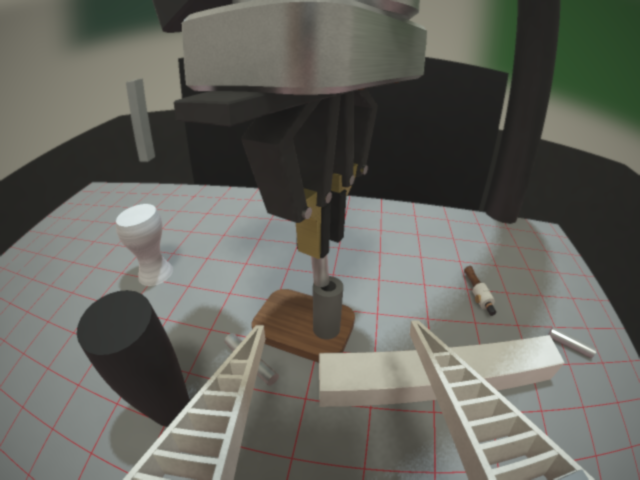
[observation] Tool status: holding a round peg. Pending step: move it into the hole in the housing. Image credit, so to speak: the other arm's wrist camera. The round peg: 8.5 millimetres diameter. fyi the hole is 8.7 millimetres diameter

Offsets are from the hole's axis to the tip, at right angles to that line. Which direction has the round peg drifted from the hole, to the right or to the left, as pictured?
It has drifted to the left.
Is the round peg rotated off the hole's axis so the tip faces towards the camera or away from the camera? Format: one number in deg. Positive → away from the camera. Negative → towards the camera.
-3
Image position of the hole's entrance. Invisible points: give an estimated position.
[328, 285]
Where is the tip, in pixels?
[321, 282]
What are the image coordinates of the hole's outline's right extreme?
[336, 286]
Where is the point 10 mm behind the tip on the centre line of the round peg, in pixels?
[320, 267]
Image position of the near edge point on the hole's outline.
[328, 291]
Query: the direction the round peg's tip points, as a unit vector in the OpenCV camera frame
[0.07, 0.84, 0.54]
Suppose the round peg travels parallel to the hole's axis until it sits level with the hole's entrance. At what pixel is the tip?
[321, 282]
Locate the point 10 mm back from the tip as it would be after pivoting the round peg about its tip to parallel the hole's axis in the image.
[321, 267]
